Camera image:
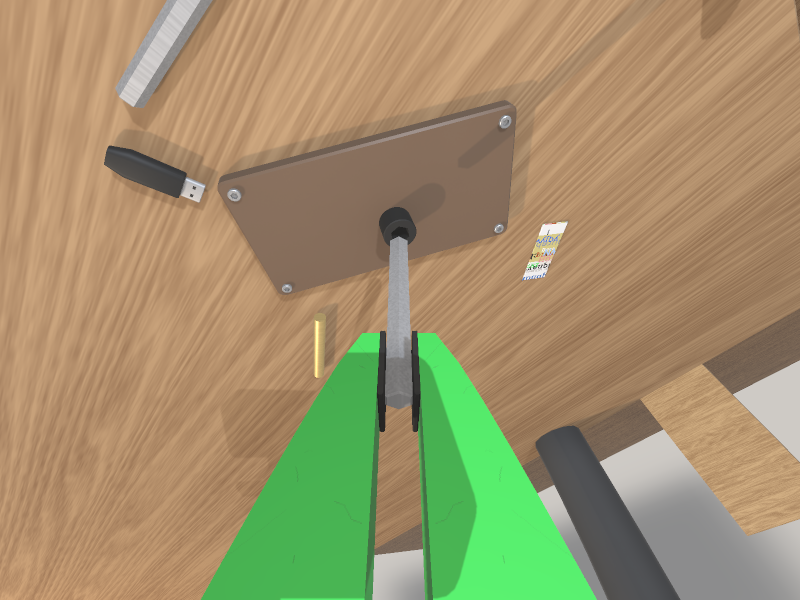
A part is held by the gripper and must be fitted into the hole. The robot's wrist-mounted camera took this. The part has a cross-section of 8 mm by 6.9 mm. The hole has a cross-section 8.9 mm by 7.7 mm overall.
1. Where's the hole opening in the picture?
[400, 234]
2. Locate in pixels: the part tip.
[398, 244]
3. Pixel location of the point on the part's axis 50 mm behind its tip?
[398, 331]
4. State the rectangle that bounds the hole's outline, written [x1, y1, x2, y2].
[391, 226, 409, 242]
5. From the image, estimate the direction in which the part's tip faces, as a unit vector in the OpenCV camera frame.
[0.00, -0.66, 0.75]
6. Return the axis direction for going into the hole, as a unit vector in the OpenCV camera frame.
[-0.23, -0.70, 0.68]
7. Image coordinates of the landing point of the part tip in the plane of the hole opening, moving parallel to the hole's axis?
[392, 228]
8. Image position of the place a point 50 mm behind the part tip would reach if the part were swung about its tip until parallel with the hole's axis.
[435, 337]
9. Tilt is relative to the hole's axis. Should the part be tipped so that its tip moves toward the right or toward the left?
Its tip should move toward the left.
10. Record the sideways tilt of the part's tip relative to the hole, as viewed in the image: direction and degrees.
Right, 11°
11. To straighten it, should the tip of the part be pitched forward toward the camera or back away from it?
The tip should be pitched forward toward the camera.
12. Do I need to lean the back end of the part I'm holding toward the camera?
No.
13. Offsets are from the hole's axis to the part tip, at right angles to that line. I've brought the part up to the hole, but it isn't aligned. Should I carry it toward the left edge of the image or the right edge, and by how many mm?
The right edge, 2.1 mm
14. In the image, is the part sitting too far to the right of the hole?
No
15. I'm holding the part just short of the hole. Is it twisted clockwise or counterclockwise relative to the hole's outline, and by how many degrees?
Clockwise, 10 degrees.
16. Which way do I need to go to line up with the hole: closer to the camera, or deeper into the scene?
Deeper into the scene.
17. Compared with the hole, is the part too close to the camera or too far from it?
Too close
